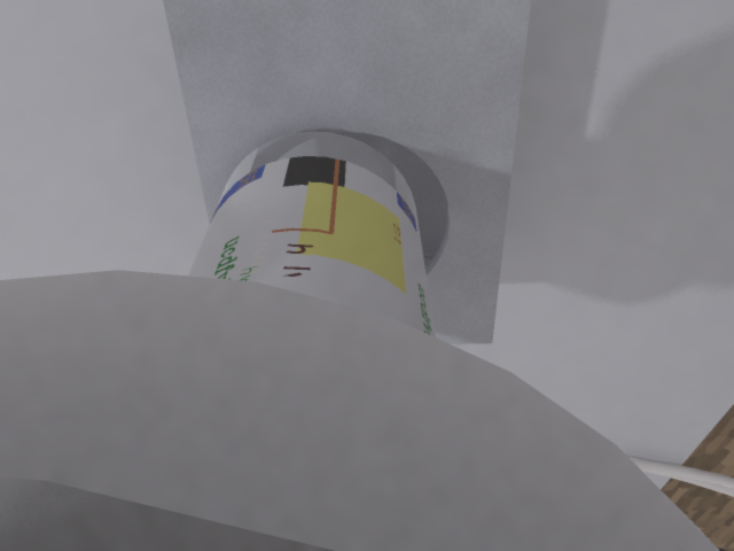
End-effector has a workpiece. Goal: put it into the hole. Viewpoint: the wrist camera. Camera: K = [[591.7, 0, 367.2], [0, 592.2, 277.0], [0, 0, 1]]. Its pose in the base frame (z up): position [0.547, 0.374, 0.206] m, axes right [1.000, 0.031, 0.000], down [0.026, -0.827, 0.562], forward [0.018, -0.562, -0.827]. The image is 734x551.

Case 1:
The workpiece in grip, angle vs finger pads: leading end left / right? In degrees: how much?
0°
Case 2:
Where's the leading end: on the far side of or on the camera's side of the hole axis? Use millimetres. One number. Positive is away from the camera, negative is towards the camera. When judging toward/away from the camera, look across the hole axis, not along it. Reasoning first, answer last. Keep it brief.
Leading end at (319, 221), hole at (351, 226)
Gap along the axis ≈ 1.7 mm
Pushed straight in, it lands at (320, 218)
Its miss has a component of 5.4 px towards the camera
Scale that way ≈ 3.02 px/mm
Offset = 5.4 / 3.02 = 1.8 mm
Answer: -1.8
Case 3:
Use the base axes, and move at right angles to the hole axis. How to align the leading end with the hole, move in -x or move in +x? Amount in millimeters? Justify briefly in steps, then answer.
Move right ≈ 9.3 mm, along [1.00, -0.08, 0.00]
Move away from the camera ≈ 1.8 mm, along [-0.08, -1.00, 0.00]
x: 9.3 × 1.0 + 1.8 × -0.08 = 9.2 mm
Answer: +x, 9.2 mm
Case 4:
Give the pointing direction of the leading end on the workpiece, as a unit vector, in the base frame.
[-0.01, 0.02, -1.00]
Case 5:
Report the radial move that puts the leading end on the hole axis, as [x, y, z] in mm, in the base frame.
[9.1, -2.5, 0.0]
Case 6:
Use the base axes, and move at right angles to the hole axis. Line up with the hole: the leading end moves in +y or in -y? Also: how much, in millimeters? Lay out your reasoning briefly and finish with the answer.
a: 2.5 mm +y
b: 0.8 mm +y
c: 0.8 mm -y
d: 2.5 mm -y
Move right ≈ 9.3 mm, along [1.00, -0.08, 0.00]
Move away from the camera ≈ 1.8 mm, along [-0.08, -1.00, 0.00]
y: 9.3 × -0.08 + 1.8 × -1.0 = -2.5 mm
Answer: d
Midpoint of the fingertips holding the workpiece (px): (294, 442)
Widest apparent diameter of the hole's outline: 197 px
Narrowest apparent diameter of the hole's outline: 172 px
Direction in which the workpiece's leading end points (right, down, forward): [-0.01, -0.58, 0.81]
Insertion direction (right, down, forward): [0.00, -0.56, 0.83]
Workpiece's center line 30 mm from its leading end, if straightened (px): (311, 280)
